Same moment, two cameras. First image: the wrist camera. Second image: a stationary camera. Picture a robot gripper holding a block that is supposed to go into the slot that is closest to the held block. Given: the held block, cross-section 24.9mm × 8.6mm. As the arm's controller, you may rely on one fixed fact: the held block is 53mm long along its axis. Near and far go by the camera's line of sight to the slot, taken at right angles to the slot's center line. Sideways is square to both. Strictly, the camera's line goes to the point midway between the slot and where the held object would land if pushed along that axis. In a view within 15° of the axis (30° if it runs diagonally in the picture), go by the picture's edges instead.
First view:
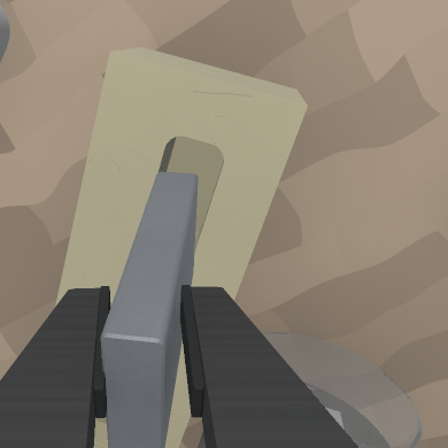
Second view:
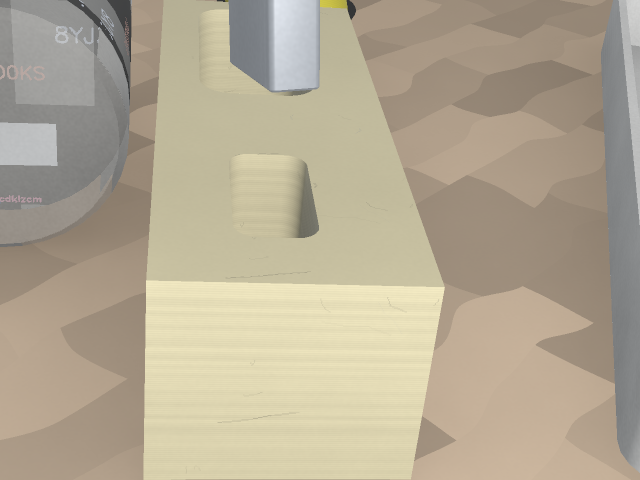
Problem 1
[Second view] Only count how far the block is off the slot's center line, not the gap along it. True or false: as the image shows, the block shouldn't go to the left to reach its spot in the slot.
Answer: True
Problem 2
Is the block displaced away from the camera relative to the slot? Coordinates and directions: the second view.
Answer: No
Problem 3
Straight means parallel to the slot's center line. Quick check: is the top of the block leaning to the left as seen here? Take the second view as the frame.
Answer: Yes.
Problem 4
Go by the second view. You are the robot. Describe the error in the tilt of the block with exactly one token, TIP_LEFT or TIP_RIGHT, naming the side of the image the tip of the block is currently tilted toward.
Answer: TIP_RIGHT
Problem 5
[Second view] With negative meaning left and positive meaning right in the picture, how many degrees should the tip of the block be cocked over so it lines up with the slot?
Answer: -5°
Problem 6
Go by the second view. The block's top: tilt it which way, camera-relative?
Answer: Toward the camera.
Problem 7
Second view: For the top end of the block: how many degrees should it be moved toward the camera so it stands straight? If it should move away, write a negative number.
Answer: +10°
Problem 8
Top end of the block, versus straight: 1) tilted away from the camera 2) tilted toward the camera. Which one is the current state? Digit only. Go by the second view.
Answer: 1
